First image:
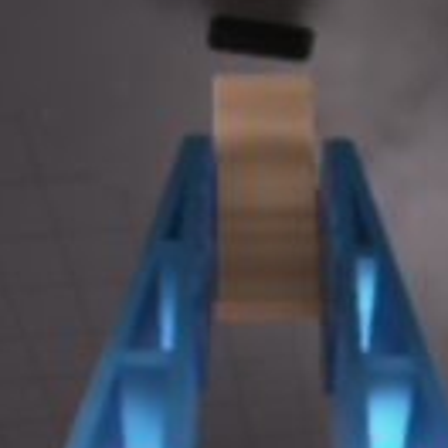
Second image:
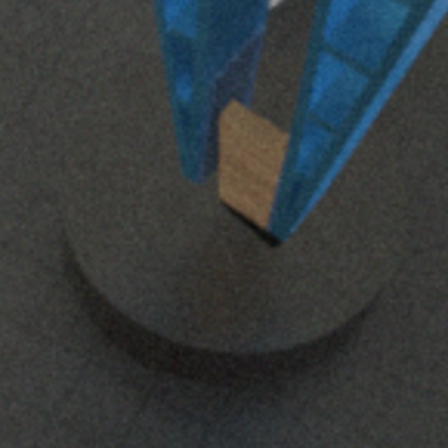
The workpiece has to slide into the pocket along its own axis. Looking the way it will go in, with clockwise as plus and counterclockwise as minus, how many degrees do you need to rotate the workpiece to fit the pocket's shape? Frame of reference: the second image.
+8.3°
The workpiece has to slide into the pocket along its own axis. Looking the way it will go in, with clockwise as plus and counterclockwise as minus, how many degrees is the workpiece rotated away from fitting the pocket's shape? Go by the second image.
-8.3°
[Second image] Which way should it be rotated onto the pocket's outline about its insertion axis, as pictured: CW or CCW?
CW
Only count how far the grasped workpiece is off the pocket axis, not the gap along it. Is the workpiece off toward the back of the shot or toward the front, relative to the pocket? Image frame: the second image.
Toward the front
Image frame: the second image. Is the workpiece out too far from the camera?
No
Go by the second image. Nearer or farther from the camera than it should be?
nearer
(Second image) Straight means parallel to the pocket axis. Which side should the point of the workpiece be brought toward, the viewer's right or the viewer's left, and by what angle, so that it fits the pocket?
The viewer's left, 3.7°
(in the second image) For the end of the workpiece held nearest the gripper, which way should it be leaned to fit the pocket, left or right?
right
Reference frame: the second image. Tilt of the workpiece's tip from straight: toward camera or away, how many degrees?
Away, 10.2°
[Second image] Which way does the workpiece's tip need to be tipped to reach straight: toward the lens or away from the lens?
Toward the lens, by 10.2°.
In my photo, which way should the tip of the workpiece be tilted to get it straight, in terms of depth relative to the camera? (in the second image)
Toward the camera
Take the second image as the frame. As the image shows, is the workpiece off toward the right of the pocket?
No
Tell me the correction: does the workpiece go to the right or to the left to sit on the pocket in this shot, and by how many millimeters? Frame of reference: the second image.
To the right, 1 millimeter
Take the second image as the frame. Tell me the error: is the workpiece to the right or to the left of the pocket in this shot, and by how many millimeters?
To the left, 1 millimeter
